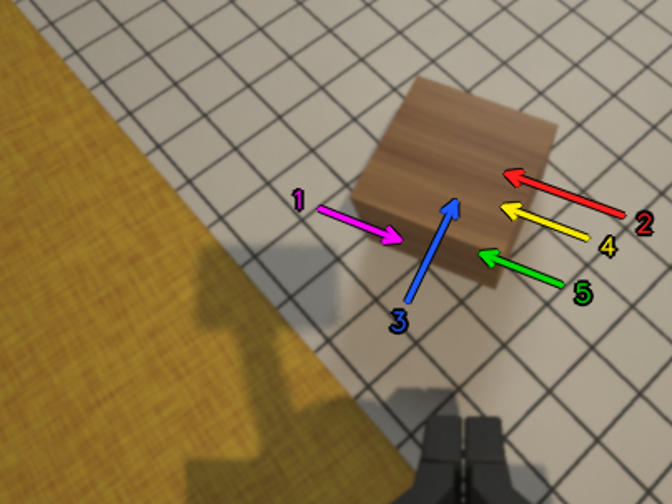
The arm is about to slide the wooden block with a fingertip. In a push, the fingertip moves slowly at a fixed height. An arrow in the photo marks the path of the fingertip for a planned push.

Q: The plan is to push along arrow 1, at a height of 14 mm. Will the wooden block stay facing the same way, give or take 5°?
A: No
